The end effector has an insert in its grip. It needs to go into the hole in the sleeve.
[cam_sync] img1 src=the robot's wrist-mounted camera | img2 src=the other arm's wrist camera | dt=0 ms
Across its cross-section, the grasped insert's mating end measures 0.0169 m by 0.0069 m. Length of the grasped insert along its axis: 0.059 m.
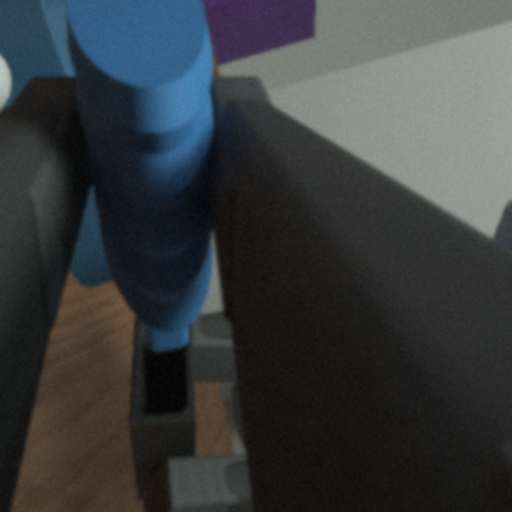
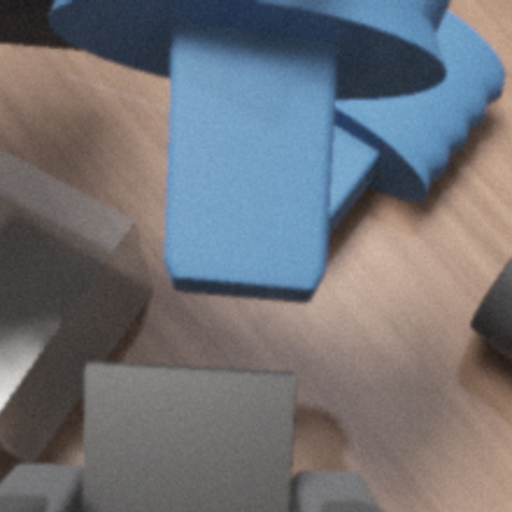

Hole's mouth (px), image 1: x=162, y=363
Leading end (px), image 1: x=162, y=312
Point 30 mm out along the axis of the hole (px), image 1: x=158, y=252
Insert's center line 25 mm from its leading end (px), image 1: x=153, y=212
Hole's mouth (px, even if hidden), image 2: x=198, y=373
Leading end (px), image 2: x=244, y=290
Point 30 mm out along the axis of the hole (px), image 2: x=210, y=80
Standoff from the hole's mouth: 8.9 mm
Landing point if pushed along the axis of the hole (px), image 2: x=240, y=375
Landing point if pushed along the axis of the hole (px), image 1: x=163, y=341

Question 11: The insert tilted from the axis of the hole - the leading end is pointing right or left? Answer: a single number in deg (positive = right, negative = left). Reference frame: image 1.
2

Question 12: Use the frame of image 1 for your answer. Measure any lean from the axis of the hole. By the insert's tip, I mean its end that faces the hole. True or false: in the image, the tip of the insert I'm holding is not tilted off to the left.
True

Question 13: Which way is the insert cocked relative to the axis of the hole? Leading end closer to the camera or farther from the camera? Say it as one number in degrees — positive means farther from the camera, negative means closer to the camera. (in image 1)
0

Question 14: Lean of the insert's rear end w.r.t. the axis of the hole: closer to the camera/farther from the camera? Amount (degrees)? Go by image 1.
0°

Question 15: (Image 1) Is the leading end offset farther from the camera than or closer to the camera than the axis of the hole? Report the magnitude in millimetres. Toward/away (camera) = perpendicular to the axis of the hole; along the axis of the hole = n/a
4.5 mm farther

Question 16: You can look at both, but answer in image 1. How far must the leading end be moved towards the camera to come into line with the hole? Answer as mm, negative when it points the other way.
4.5

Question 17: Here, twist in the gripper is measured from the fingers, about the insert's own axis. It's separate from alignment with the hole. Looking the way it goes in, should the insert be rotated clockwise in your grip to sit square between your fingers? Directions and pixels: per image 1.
Yes

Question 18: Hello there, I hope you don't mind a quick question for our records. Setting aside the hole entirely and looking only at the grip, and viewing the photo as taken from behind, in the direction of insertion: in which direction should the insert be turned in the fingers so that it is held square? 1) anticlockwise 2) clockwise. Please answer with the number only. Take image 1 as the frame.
2

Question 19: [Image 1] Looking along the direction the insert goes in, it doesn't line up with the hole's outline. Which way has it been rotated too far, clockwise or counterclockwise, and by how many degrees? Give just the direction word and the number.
counterclockwise 8

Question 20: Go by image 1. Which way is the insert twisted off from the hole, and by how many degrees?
Counterclockwise, 8°

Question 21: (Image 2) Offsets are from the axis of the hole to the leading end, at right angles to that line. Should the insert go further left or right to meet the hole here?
left

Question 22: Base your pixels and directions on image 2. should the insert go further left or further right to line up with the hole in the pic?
further left
